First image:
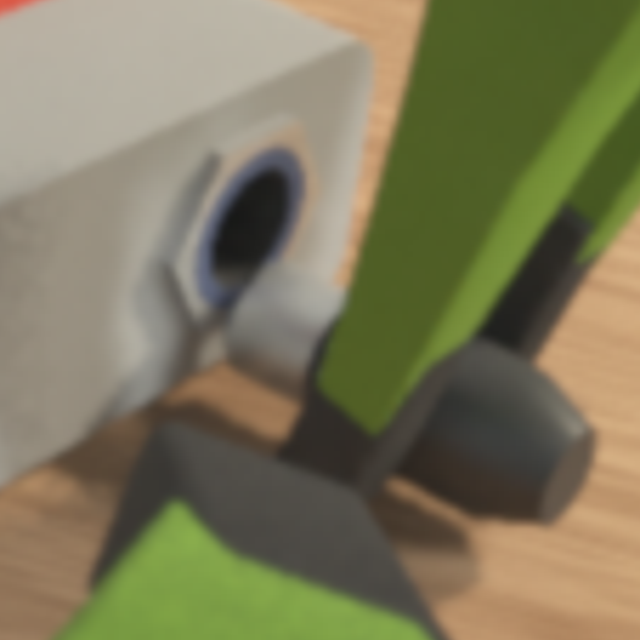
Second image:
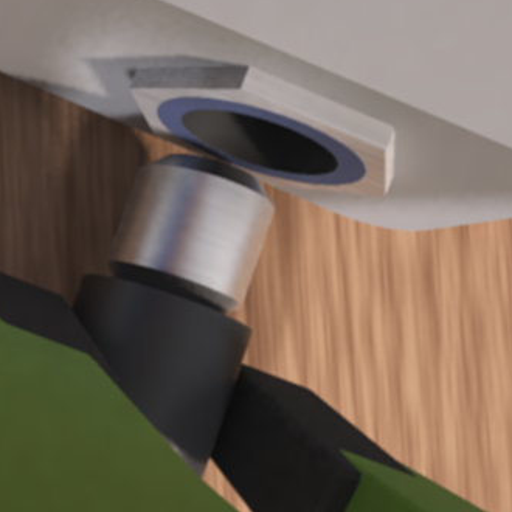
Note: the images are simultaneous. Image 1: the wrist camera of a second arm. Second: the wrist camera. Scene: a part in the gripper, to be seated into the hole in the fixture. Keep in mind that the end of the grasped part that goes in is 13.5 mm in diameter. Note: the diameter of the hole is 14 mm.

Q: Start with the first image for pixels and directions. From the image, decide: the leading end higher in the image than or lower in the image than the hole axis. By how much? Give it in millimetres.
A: 8 mm lower
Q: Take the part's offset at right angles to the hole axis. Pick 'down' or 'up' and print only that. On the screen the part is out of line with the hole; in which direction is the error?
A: down
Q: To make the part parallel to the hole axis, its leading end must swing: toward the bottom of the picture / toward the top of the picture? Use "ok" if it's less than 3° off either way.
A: ok
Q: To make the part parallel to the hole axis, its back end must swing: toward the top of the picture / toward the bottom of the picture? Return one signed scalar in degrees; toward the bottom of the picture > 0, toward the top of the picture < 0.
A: +2
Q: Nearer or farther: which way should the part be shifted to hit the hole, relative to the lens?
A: Nearer
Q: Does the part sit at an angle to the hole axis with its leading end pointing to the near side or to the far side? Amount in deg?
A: 2° to the near side
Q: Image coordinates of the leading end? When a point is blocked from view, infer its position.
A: (249, 310)
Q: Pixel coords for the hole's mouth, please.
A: (250, 227)
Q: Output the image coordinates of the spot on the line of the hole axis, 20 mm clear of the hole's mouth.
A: (401, 309)
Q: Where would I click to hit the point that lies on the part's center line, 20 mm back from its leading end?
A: (401, 389)
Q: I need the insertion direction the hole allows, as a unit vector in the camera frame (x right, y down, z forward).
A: [-0.69, -0.44, 0.57]
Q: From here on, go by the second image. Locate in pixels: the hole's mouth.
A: (257, 142)
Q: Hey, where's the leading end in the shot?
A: (211, 171)
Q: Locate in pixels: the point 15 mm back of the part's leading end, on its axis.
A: (162, 313)
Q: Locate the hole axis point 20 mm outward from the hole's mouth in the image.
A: (175, 348)
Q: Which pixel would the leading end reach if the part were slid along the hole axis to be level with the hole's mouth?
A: (216, 158)
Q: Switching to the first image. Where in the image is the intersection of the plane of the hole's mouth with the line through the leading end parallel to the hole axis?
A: (239, 304)
